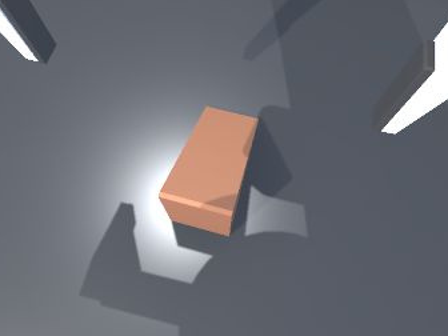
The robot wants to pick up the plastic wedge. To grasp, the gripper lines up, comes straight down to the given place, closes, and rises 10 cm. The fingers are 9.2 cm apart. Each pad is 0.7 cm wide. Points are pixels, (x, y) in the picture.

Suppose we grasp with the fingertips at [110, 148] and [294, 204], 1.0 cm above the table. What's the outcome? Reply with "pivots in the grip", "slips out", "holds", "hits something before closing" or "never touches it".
holds
